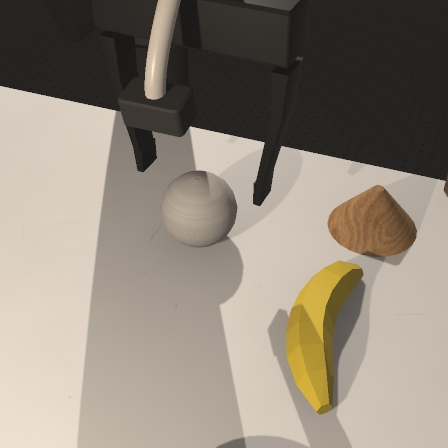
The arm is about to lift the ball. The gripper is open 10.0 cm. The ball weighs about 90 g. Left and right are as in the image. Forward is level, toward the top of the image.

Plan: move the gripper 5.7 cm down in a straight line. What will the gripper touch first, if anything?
Nothing
